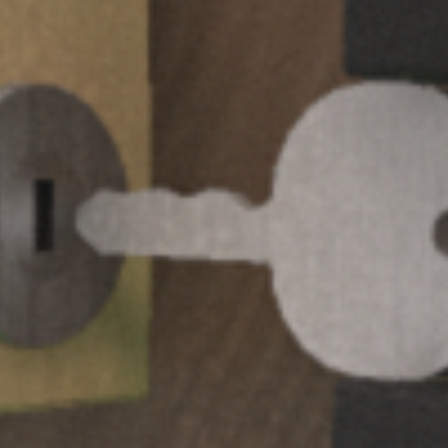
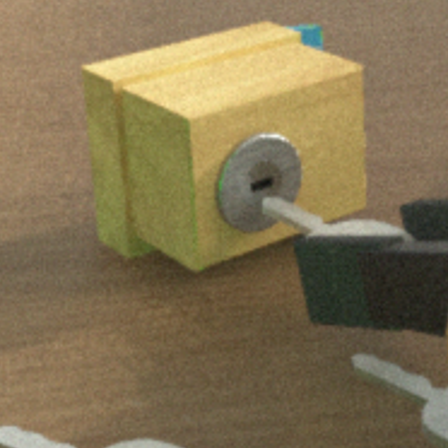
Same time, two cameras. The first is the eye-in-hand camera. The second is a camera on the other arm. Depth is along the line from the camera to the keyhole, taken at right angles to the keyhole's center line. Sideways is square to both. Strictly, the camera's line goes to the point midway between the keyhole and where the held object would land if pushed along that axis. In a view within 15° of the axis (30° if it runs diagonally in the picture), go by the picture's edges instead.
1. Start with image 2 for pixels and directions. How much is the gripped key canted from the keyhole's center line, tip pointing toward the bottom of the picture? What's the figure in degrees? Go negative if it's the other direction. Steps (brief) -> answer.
Tip at (265, 201)
20 mm back along its center line: (315, 226)
If it were straight, that would be at (315, 226)
The difference has a component of 0.0 px toward the top of the picture
At about 4.25 px/mm, that's 0.0 / 4.25 = 0.0 mm
Its back end leans asin(0.0 / 20) = 0° that way
Answer: 0
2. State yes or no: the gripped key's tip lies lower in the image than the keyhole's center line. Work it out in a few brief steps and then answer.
Tip at (265, 201), keyhole at (262, 184)
Gap along the axis ≈ 1.4 mm
Pushed straight in, it lands at (261, 200)
Its miss has a component of 14.2 px toward the bottom of the picture
Scale that way ≈ 4.06 px/mm
Offset = 14.2 / 4.06 = 3.5 mm
Answer: Yes
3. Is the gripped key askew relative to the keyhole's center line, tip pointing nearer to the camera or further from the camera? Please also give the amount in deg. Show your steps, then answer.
Tip at (265, 201)
20 mm back along its center line: (315, 226)
If it were straight, that would be at (315, 226)
The difference has a component of 0.0 px nearer to the camera
At about 3.07 px/mm, that's 0.0 / 3.07 = 0.0 mm
Its back end leans asin(0.0 / 20) = 0° that way
Answer: 0°
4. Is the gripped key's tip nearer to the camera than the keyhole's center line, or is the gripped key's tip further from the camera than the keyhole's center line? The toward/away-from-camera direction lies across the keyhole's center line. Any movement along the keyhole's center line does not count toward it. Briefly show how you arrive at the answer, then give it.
Image 2: tip at (265, 201), keyhole at (262, 184)
Image 1: tip at (84, 219), keyhole at (44, 215)
Let g be the gap along the axis, d the offset away from image 2's camera, and s the offset downward in image 2
s ≈ 3.5 mm
In image 2 it looks 2.6 mm out along the axis: 0.65 g + 0.76 d - 0.01 s = 2.6
In image 1 it looks 0.2 mm across the axis (down is positive): -0.81 d + 0.58 s = 0.2
Solving: g = 1.4 mm, d = 2.3 mm
Answer: Further
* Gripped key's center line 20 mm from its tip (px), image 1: (242, 224)
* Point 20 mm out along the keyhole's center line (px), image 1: (201, 220)
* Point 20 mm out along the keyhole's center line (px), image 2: (311, 208)
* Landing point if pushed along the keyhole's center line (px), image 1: (73, 218)
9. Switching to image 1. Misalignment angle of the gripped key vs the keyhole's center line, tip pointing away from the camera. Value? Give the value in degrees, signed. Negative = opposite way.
0
